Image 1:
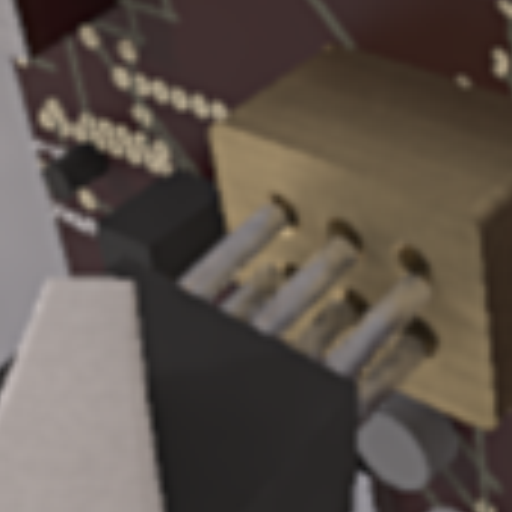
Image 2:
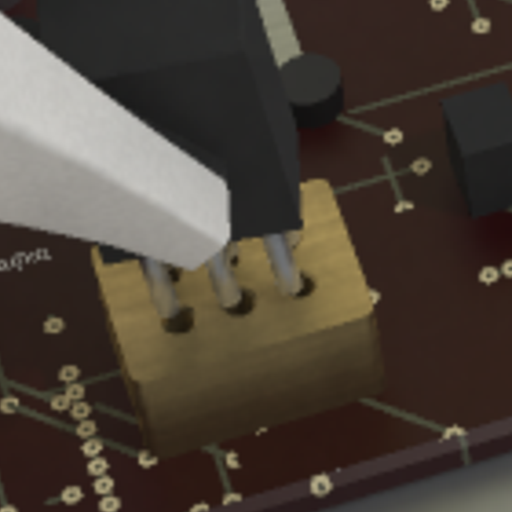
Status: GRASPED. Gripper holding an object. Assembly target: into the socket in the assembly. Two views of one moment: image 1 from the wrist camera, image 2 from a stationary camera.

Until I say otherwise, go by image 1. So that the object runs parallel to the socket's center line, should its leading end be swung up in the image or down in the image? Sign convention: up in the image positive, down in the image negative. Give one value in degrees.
-6
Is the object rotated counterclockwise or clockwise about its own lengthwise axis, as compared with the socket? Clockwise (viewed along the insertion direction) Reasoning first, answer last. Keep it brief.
Across its leading end, its midline runs from [265, 242] to [424, 324]
Matched to the socket, that would run from [267, 257] to [423, 309]
So it's rolled about 12° clockwise
Answer: clockwise
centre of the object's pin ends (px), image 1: [342, 282]
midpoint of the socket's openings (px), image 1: [349, 274]
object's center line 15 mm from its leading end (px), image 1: [185, 440]
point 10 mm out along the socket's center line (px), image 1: [235, 364]
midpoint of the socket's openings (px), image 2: [231, 279]
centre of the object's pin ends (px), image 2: [228, 273]
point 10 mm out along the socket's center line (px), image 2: [216, 203]
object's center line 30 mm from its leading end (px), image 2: [144, 30]
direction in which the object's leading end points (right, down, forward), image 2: [0.12, 0.70, 0.70]
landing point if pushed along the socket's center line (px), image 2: [229, 280]
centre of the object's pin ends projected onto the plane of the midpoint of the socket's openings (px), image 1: [352, 275]
